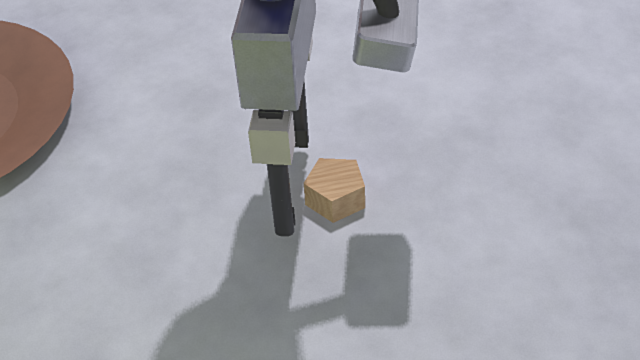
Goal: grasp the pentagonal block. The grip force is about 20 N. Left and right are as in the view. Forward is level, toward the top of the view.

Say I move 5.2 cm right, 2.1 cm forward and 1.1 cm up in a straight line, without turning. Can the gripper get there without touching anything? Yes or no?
No
